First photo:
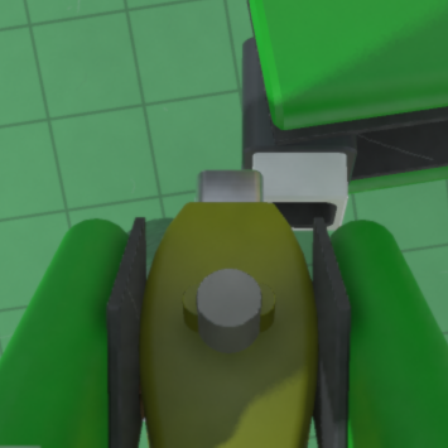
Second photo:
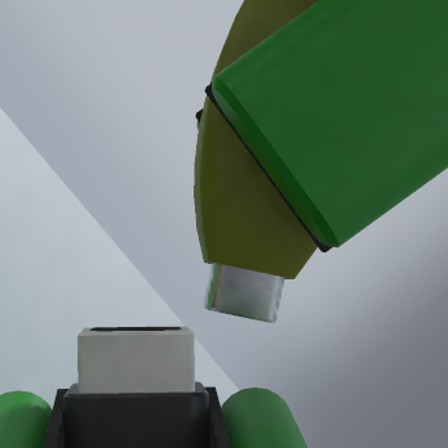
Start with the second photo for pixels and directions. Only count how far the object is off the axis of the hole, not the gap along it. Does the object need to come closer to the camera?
Yes.
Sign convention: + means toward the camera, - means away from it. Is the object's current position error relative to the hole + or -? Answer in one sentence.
The error is -.
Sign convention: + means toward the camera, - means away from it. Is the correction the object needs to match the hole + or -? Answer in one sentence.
The correction is +.
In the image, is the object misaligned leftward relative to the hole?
No
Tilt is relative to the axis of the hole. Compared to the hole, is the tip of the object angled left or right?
Left.
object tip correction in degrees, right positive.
12
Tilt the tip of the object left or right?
Right
